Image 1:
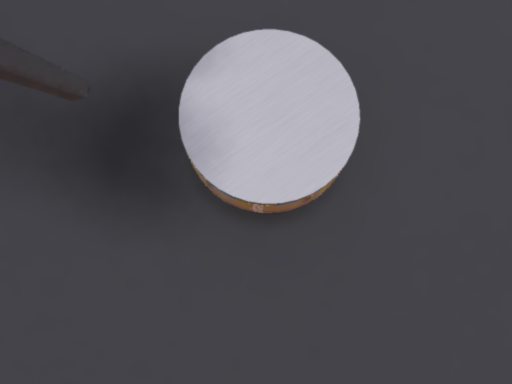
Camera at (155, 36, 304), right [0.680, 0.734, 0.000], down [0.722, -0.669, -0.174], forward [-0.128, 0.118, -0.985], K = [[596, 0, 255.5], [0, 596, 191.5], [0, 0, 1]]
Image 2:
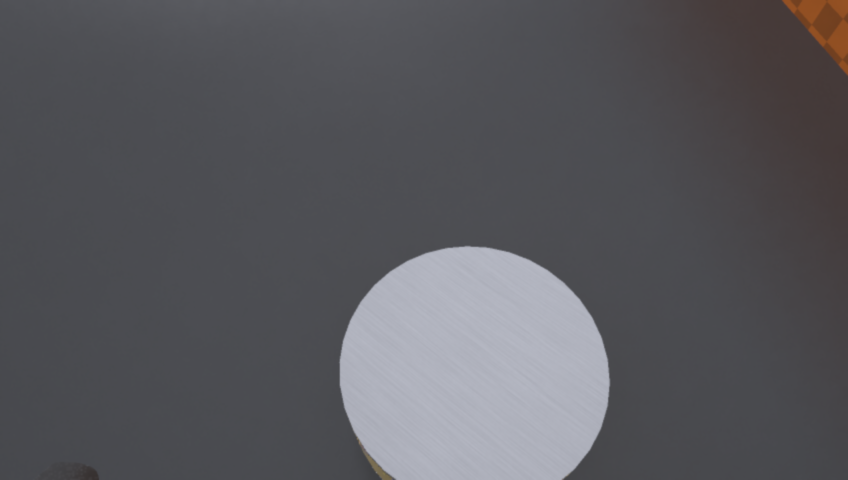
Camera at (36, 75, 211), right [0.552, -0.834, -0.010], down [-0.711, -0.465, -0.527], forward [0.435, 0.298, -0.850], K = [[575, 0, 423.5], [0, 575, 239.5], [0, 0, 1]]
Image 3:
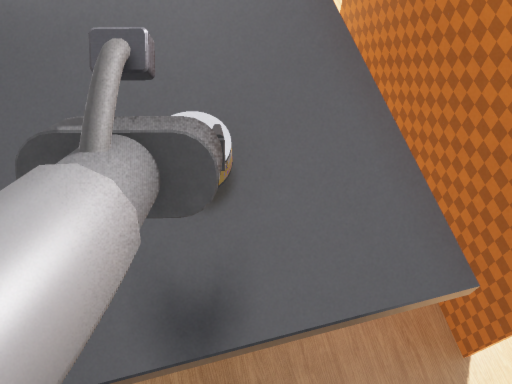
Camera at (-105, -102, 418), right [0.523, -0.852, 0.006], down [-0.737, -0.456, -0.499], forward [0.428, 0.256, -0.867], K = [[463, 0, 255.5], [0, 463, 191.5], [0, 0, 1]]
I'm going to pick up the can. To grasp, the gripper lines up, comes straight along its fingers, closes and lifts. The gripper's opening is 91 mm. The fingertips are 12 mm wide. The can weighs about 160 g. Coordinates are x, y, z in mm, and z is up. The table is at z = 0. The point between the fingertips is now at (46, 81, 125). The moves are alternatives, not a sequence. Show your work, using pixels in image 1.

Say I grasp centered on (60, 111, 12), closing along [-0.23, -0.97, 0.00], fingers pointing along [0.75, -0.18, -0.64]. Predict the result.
Open fingertips: (158, 102) and (312, 20)
Their height above the table: 12 mm
Way in: clear.
The fingers overlap it by 9 mm from their tips.
They meet a corner or a slope.
That's too steep for friction to hold.
Answer: It slips out as the fingers close.

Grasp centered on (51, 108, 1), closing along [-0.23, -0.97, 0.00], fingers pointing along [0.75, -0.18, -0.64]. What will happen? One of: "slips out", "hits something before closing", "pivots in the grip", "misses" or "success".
Open fingertips: (147, 100) and (296, 21)
Their height above the table: 1 mm
Way in: a finger hits the table at (135, 94).
Answer: hits something before closing
